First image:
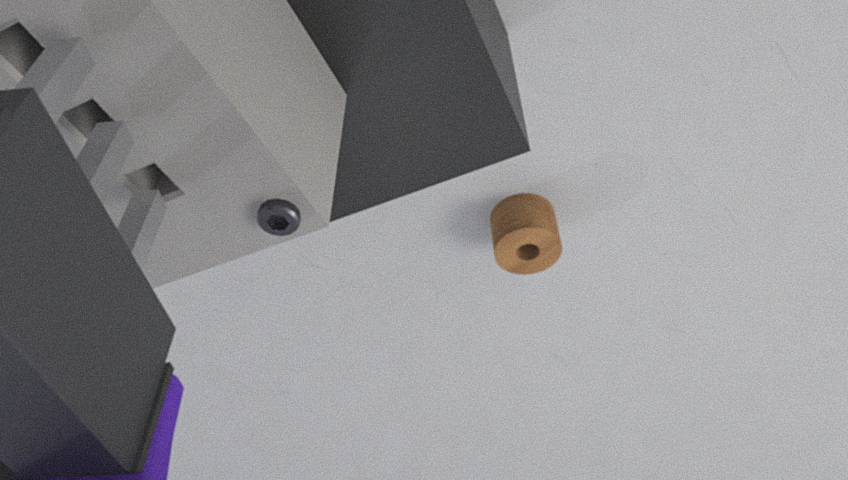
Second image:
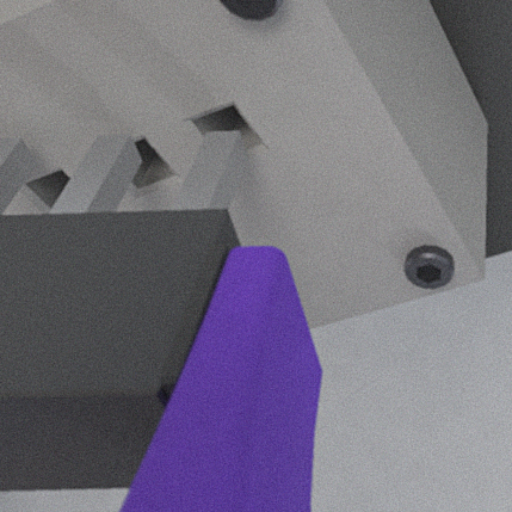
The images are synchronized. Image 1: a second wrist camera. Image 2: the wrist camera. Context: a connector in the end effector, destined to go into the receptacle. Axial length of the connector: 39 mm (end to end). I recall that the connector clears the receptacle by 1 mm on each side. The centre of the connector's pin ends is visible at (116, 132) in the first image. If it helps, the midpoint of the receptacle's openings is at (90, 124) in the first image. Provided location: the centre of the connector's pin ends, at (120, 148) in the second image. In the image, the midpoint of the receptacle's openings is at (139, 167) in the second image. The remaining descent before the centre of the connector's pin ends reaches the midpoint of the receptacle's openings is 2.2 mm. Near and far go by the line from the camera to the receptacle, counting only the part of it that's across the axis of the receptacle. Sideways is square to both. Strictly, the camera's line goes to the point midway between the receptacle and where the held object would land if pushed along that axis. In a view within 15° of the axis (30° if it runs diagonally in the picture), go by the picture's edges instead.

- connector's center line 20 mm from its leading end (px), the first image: (58, 238)
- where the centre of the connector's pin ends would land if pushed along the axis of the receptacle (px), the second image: (126, 137)
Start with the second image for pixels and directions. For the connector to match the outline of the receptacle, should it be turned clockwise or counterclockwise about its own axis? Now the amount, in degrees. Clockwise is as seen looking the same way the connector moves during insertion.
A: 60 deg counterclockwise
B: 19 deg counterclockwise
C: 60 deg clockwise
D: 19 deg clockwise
B
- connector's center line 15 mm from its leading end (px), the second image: (68, 238)
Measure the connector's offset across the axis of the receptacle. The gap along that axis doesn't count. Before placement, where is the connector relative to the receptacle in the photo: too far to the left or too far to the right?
It's too far to the left.
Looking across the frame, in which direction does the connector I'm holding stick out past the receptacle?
To the left.
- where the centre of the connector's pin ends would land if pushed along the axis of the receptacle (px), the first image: (121, 123)
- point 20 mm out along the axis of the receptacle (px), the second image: (73, 290)
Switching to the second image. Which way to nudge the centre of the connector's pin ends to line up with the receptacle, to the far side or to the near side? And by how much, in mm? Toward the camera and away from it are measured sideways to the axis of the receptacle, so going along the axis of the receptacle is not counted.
far side, 3.4 mm
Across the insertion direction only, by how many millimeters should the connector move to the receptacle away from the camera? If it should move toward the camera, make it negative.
+3.4 mm
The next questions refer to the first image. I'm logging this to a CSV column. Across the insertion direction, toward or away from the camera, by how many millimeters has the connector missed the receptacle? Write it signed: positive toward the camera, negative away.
2.9
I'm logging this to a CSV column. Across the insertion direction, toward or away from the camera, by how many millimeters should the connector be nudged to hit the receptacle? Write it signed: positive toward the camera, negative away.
-2.9
